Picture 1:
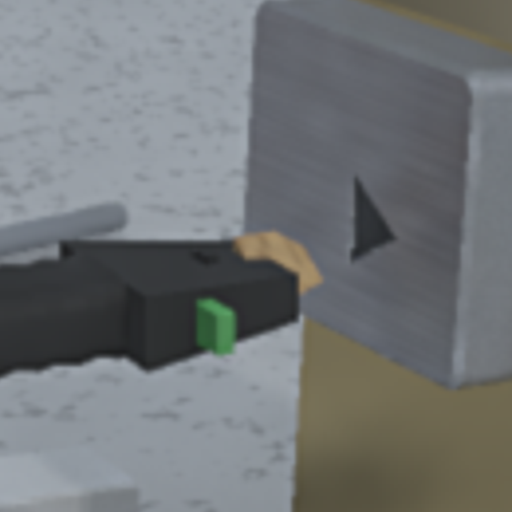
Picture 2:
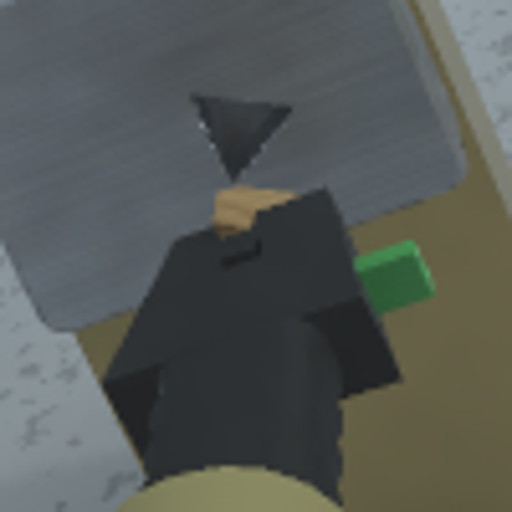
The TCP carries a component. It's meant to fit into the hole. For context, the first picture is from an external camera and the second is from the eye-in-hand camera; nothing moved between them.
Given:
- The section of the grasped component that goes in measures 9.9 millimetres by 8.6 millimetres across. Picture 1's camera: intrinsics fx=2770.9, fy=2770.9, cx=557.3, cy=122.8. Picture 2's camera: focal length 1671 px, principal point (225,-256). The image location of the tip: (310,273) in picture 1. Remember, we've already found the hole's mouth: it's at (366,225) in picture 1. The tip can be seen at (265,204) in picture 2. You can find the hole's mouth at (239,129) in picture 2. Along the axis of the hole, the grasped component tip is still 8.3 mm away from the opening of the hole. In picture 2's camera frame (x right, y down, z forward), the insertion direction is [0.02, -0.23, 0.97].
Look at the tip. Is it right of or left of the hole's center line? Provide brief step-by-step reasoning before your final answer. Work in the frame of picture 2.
Tip at (265,204), hole at (239,129)
Gap along the axis ≈ 8.3 mm
Pushed straight in, it lands at (265,165)
Its miss has a component of 27.3 px right
Scale that way ≈ 9.52 px/mm
Offset = 27.3 / 9.52 = 2.9 mm
=> right
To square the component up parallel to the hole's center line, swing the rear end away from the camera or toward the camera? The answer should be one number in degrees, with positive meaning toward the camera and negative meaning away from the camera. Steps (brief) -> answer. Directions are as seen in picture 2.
Tip at (265,204)
30 mm back along its center line: (248,406)
If it were straight, that would be at (265,383)
The difference has a component of 25.2 px away from the camera
At about 10.66 px/mm, that's 25.2 / 10.66 = 2.4 mm
Its rear end leans asin(2.4 / 30) = 5° that way, so its tip points toward the camera
=> 5
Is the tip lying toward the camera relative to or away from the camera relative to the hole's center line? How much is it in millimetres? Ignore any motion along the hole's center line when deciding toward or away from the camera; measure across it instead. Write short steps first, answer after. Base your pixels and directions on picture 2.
Picture 2: tip at (265,204), hole at (239,129)
Picture 1: tip at (310,273), hole at (366,225)
Let g be the gap along the axis, d the offset away from picture 2's camera, and s the offset to the right in picture 2
s ≈ 2.9 mm
In picture 2 it looks 7.2 mm out along the axis: 0.44 g + 0.9 d - 0.02 s = 7.2
In picture 1 it looks 7.3 mm out along the axis: 0.84 g + 0.36 d - 0.4 s = 7.3
Solving: g = 8.4 mm, d = 4.0 mm
=> 4.0 mm away
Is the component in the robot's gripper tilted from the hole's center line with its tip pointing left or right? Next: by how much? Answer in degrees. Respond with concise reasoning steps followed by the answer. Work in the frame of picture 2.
Tip at (265,204)
30 mm back along its center line: (248,406)
If it were straight, that would be at (265,383)
The difference has a component of 17.2 px left
At about 12.03 px/mm, that's 17.2 / 12.03 = 1.4 mm
Its rear end leans asin(1.4 / 30) = 3° that way, so its tip points right
=> 3° right
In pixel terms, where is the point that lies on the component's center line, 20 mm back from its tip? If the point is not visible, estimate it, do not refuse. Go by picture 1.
(156,296)
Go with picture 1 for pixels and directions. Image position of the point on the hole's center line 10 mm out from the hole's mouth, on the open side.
(296,233)
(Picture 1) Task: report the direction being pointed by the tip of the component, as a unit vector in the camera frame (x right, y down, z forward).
[0.84, -0.11, 0.53]
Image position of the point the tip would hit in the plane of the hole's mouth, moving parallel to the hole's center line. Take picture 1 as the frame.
(368,266)
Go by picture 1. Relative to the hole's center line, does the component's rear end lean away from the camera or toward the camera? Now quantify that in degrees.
5° away
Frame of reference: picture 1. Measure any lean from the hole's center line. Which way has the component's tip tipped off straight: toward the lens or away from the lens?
Toward the lens, by 5°.
